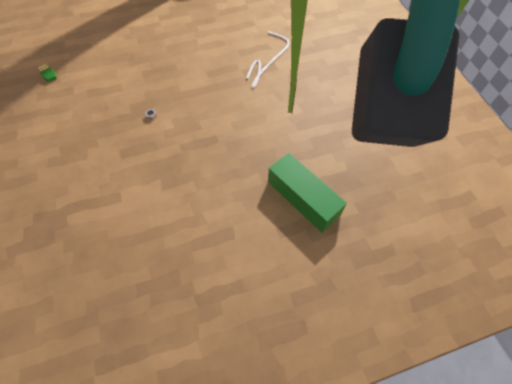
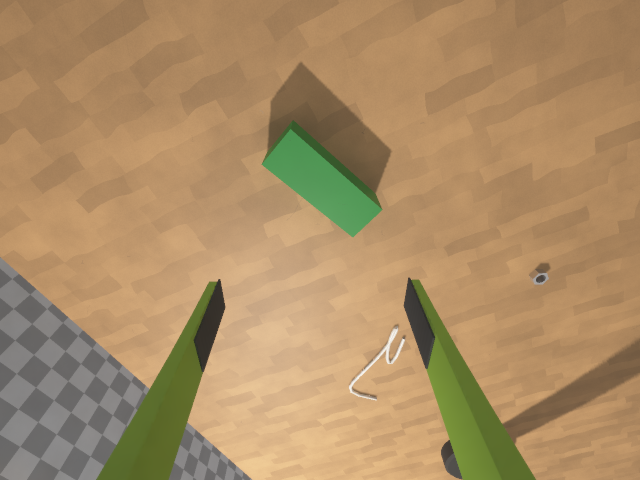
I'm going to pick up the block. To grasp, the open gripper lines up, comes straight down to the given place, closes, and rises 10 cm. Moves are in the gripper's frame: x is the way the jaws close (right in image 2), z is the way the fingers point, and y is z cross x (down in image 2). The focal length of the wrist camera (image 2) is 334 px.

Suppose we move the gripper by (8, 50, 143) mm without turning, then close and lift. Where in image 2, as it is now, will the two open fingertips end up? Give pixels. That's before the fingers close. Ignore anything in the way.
(283, 229) and (365, 229)

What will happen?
A finger catches its edge, and pushes it aside.

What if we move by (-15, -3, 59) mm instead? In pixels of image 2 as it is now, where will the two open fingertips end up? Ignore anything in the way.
(220, 217) and (351, 216)

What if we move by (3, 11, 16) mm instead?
(241, 288) and (399, 286)

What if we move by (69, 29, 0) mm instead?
(399, 346) and (560, 344)

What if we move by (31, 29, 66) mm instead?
(309, 259) and (424, 258)
